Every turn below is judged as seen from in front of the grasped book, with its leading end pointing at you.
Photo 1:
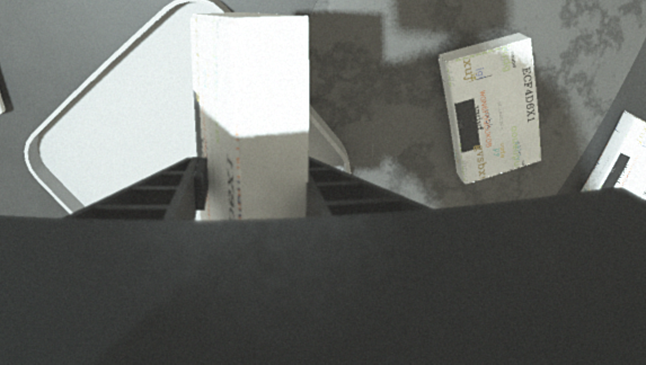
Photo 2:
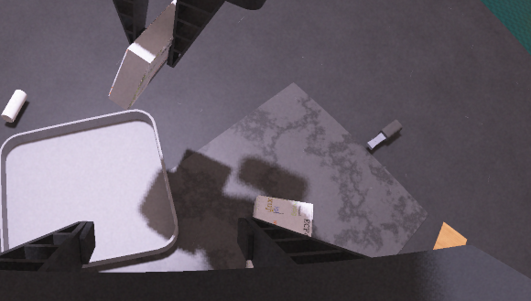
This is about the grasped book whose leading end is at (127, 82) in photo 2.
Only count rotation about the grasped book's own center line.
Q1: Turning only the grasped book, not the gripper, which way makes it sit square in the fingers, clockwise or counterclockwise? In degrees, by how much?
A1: Counterclockwise, 15°
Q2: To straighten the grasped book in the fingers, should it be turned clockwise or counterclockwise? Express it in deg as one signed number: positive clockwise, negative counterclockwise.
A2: -15
